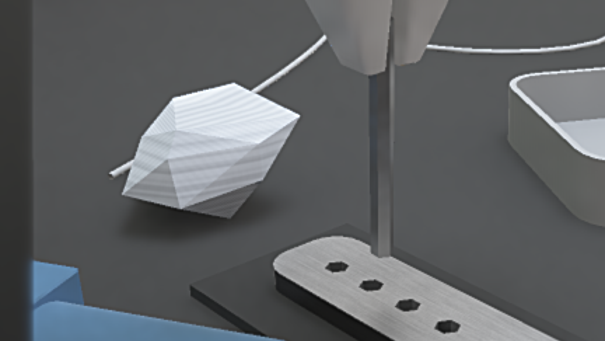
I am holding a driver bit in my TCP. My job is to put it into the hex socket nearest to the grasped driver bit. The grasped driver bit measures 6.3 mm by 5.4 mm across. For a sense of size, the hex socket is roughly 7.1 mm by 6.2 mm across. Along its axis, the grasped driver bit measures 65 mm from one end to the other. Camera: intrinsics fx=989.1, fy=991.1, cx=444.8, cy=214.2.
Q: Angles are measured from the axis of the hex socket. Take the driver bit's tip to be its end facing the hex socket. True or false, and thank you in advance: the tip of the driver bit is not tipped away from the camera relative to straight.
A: False
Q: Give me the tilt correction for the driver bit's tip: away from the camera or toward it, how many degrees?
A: Toward the camera, 3°
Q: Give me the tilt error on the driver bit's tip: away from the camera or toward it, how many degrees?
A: Away from the camera, 3°
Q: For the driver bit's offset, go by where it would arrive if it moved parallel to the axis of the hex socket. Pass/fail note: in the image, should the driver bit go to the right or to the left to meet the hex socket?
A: To the left
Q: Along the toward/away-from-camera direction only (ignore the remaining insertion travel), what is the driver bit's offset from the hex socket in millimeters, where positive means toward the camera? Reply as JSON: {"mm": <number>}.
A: {"mm": 2}
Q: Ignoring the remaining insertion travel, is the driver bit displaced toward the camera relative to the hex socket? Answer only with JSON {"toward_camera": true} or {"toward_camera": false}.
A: {"toward_camera": true}
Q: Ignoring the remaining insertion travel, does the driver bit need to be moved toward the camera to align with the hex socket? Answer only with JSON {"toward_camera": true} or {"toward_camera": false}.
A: {"toward_camera": false}
